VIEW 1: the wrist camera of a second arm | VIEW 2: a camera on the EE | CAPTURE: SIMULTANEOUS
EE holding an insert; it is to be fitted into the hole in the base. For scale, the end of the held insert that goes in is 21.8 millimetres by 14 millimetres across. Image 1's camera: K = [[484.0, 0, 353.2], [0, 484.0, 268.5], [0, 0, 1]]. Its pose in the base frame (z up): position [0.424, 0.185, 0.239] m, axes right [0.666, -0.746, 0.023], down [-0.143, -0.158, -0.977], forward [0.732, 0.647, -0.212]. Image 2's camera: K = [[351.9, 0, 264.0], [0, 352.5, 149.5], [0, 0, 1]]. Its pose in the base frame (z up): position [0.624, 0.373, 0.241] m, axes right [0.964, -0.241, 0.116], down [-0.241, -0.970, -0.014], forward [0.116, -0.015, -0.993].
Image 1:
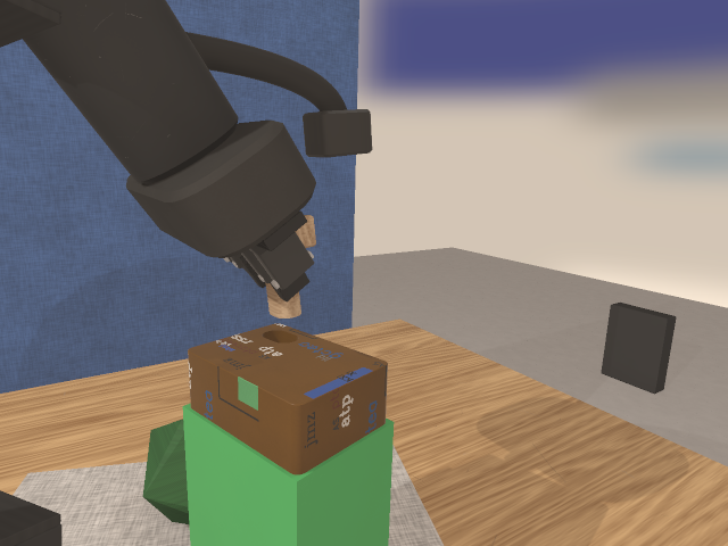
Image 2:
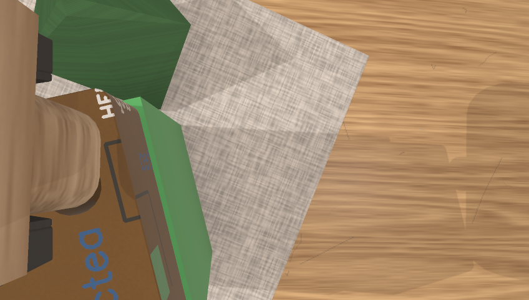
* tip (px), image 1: (285, 313)
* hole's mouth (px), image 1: (280, 336)
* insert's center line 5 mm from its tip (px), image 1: (284, 304)
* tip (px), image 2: (68, 158)
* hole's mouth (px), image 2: (67, 171)
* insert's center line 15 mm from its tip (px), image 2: (23, 154)
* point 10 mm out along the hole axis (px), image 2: (48, 173)
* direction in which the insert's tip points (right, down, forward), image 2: [-0.03, 0.08, 1.00]
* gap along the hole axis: 11.5 mm
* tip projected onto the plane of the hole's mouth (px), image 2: (88, 158)
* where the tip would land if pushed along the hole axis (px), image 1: (285, 333)

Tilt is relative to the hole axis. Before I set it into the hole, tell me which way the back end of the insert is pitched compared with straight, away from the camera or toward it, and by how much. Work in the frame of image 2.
Away from the camera by 5°

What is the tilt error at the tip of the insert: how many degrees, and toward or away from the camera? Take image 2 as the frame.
5° toward the camera

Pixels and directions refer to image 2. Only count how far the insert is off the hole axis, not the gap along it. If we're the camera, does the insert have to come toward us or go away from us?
away from us

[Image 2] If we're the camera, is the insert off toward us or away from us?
toward us

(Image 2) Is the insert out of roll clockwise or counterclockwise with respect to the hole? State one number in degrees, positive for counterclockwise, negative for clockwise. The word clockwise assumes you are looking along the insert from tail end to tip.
-14

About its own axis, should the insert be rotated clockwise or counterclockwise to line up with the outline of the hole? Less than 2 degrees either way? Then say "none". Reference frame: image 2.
counterclockwise

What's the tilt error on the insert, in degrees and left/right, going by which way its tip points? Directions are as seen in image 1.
6° right

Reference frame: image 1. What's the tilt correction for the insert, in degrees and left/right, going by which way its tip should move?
6° left

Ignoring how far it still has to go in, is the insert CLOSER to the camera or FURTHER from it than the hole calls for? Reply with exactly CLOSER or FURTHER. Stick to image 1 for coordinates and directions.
FURTHER
